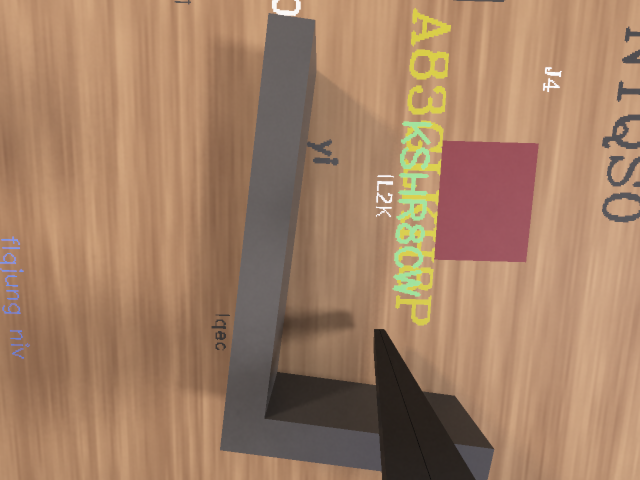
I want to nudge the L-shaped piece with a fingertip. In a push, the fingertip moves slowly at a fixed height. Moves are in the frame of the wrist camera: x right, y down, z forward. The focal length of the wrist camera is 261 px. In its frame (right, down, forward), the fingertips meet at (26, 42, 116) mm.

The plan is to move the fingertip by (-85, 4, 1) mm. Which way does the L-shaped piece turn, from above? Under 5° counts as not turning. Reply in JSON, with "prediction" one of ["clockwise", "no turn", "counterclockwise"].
{"prediction": "clockwise"}

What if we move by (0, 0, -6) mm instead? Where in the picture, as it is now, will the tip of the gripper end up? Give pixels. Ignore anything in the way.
(381, 341)

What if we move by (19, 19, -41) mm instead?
(476, 454)

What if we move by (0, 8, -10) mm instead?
(383, 364)
